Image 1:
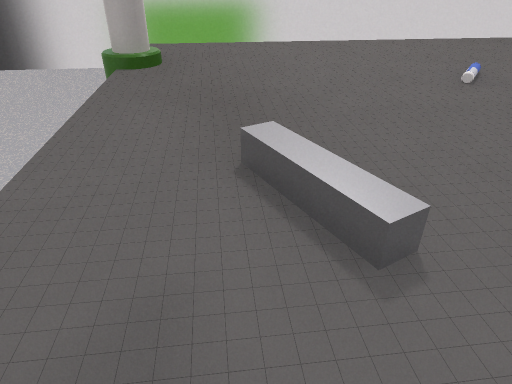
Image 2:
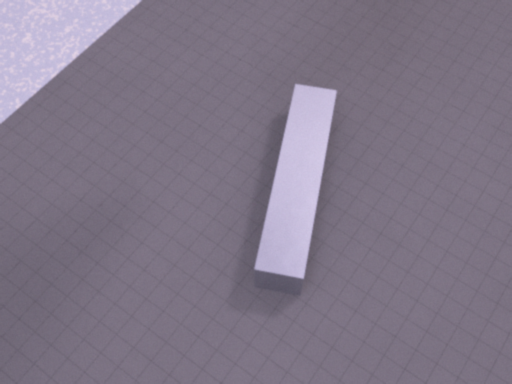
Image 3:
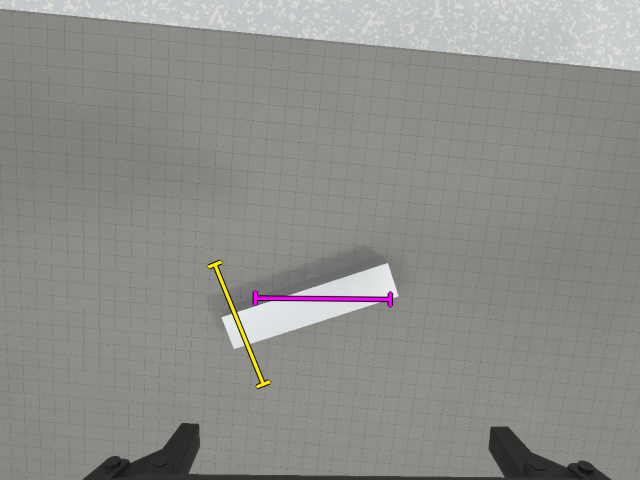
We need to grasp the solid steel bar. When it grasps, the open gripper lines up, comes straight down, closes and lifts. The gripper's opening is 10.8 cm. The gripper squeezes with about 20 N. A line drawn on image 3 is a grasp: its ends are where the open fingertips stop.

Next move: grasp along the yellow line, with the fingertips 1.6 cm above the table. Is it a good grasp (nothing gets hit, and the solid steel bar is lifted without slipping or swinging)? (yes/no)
no
